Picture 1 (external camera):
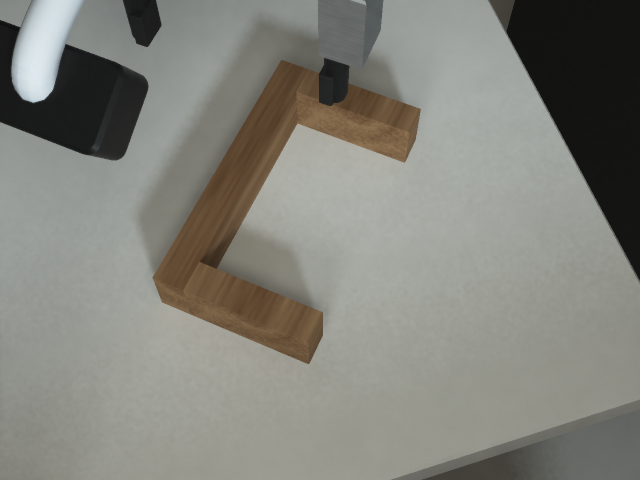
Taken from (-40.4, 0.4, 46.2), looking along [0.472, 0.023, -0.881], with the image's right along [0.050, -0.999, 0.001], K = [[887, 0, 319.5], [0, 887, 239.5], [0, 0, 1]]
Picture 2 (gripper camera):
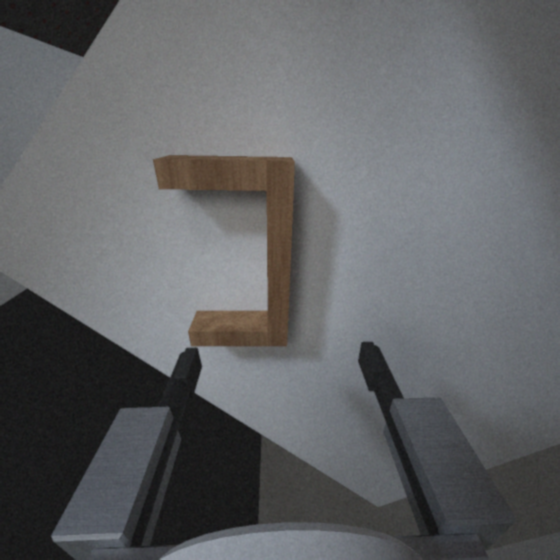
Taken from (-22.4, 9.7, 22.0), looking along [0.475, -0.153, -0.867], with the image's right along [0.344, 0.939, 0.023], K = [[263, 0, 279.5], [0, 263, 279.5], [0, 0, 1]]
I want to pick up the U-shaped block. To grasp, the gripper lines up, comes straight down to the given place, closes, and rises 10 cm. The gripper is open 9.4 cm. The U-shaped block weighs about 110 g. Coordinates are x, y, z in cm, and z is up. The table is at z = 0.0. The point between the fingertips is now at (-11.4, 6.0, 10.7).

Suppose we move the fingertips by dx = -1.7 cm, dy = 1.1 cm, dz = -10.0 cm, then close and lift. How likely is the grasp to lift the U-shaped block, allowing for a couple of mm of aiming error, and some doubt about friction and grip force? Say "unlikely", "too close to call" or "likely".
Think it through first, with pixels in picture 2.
Open fingertips: (229, 255) and (335, 252)
Their height above the table: 0.7 cm
Way in: clear.
The fingers overlap it by 2.5 cm from their tips.
Width at the pads: 1.8 cm
Once gripped, the pads press on it head-on.
Weight: about 110 g
Center of mass: (253, 262), 2.2 cm horizontally from the middle of where it's gripped
The pads can hold that.
Answer: likely
